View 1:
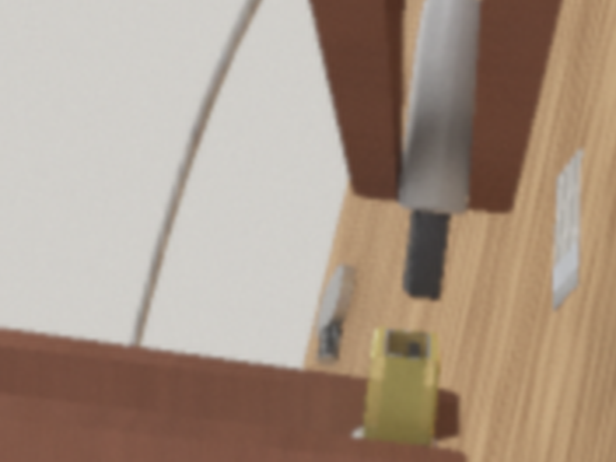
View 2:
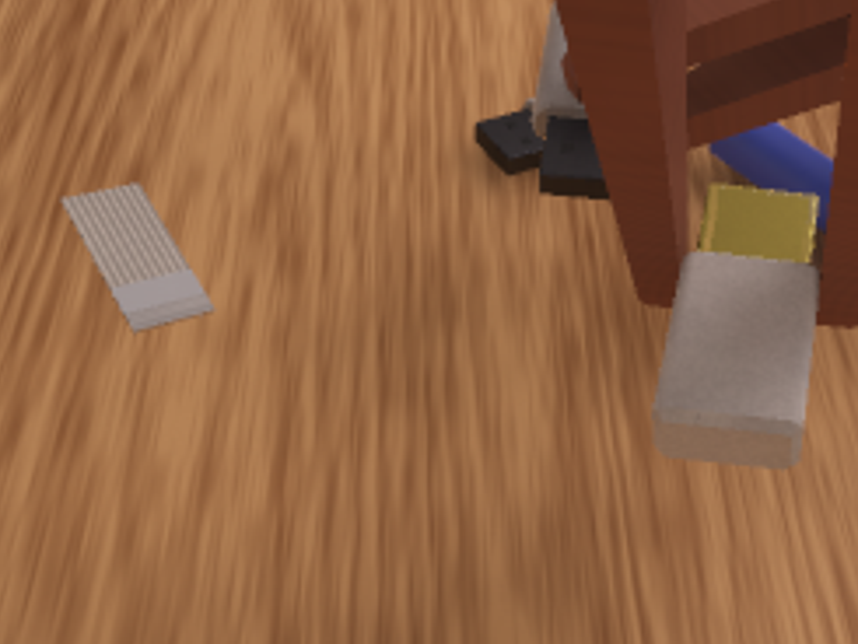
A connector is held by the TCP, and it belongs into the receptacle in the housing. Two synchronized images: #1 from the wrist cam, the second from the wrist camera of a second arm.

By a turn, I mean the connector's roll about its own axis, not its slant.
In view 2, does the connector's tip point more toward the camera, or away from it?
Toward
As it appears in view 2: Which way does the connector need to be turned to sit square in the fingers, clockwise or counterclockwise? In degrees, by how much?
Counterclockwise, 9°
